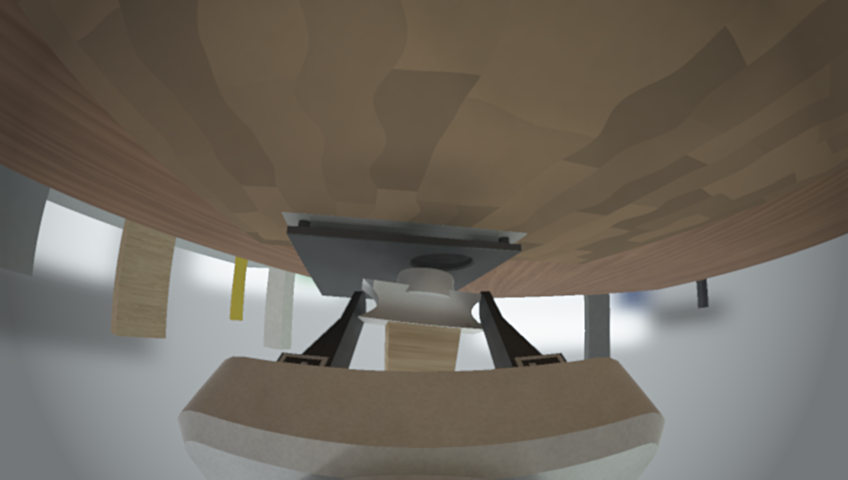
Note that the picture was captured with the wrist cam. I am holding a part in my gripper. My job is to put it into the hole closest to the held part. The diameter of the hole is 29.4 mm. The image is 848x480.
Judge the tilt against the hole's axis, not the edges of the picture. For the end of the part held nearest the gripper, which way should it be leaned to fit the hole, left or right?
right
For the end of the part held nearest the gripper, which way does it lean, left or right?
left
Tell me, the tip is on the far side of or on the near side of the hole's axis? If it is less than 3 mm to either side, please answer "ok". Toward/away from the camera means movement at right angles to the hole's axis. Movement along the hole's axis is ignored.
ok
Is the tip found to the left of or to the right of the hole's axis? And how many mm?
8 mm left
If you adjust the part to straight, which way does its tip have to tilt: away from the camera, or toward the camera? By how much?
Toward the camera, 3.7 degrees
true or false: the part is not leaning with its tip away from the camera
false
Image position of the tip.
(425, 276)
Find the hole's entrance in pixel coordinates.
(441, 263)
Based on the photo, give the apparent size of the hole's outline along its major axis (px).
62
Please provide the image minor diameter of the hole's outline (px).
17
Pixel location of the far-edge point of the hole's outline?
(441, 271)
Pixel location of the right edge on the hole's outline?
(472, 262)
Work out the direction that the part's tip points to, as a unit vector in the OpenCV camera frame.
[0.07, -0.91, 0.40]
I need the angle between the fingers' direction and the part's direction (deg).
51.2
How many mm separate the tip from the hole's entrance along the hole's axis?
6 mm
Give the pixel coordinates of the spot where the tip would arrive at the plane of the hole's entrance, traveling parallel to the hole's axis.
(425, 264)
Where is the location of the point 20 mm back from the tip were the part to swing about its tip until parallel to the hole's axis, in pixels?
(425, 318)
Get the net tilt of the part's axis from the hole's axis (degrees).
5.5
